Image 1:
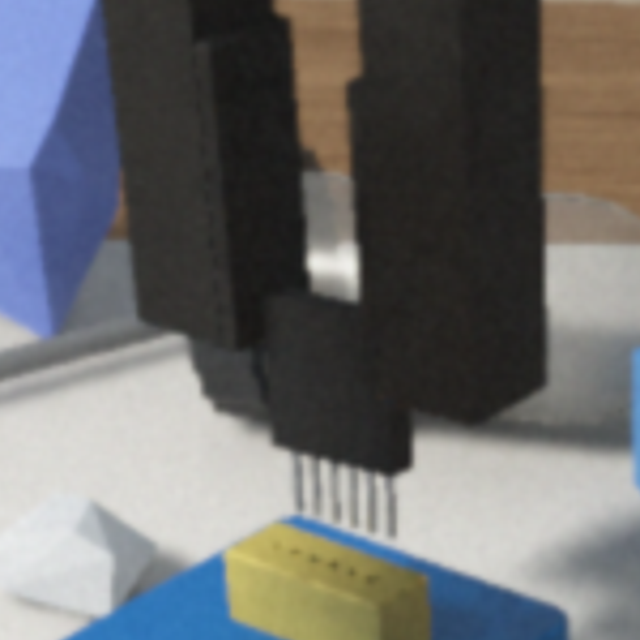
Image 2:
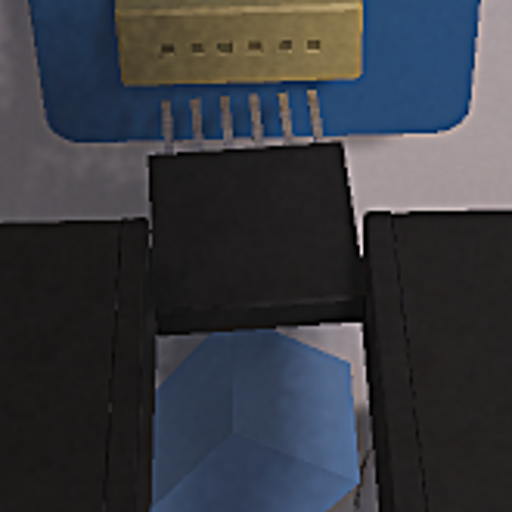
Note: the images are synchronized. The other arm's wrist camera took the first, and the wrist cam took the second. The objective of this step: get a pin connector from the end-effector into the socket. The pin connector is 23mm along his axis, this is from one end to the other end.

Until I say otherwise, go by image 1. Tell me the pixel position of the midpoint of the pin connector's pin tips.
[345, 524]
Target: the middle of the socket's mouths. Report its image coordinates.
[325, 561]
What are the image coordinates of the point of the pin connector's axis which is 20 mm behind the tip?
[336, 334]
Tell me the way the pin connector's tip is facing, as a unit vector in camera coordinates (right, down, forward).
[-0.01, 0.88, 0.48]
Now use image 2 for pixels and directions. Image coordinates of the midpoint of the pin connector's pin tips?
[239, 98]
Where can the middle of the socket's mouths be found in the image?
[239, 48]
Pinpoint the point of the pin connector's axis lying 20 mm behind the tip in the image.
[258, 284]
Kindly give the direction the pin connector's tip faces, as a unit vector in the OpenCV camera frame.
[-0.06, -0.74, 0.68]
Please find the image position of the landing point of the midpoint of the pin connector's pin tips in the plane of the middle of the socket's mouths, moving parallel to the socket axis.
[238, 76]
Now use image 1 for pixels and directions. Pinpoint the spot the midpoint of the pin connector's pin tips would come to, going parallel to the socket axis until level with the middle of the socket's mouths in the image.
[346, 550]
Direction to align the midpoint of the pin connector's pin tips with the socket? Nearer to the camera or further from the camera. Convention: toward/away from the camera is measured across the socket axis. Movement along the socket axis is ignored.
Nearer
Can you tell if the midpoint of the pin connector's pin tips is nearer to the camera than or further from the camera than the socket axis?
Further
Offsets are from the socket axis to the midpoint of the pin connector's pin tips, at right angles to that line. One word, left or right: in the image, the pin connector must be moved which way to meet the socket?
left
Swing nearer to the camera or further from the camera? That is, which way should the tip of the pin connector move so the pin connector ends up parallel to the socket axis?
Further
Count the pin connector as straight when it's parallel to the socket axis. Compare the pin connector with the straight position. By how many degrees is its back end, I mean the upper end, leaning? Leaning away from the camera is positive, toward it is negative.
+6.4°
